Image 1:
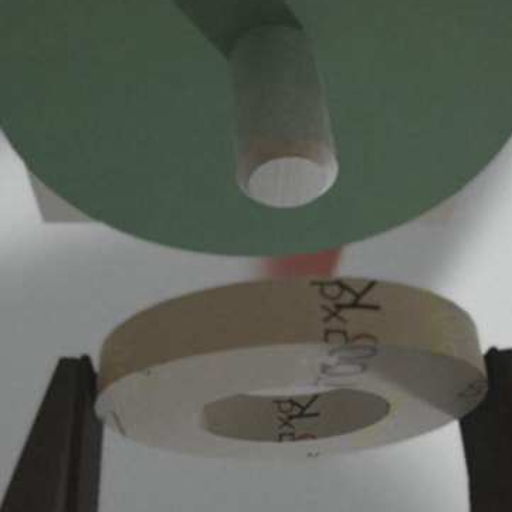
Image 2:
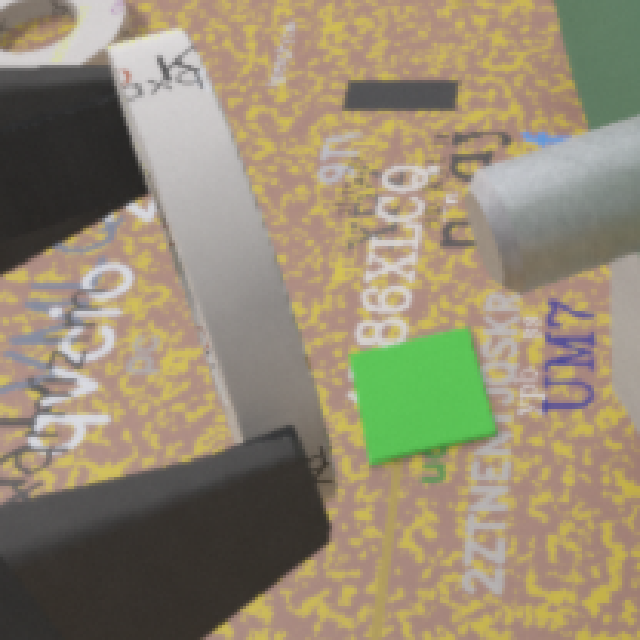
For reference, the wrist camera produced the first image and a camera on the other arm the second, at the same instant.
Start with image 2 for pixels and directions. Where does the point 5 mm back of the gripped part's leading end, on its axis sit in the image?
(211, 280)

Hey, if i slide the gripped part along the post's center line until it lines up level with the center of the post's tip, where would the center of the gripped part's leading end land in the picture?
(479, 190)

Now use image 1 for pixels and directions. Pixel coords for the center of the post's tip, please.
(287, 183)

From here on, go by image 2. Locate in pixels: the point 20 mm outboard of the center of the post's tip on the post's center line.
(324, 293)

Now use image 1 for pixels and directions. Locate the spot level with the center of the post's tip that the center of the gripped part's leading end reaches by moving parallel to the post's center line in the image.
(278, 217)

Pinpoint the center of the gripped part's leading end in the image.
(289, 366)

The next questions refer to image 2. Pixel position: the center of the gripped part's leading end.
(256, 266)

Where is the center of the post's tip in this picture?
(483, 238)

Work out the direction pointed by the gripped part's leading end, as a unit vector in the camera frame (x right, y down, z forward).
[0.91, -0.31, 0.29]

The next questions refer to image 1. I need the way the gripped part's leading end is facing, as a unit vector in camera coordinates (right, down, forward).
[0.01, -0.83, 0.56]

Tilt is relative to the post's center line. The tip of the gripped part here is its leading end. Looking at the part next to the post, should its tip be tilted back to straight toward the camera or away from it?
Its tip should be tilted back away from the camera.

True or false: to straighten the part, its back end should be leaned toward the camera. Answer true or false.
true

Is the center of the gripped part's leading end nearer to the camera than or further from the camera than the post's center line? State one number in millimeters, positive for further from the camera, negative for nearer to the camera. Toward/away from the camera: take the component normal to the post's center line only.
+8.4

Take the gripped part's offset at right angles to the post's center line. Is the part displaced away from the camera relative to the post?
Yes

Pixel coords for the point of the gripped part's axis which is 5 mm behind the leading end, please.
(291, 399)

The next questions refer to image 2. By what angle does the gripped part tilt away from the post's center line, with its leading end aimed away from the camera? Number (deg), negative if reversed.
+2

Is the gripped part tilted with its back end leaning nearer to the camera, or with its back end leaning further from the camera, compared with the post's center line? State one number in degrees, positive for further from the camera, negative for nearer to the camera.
-2
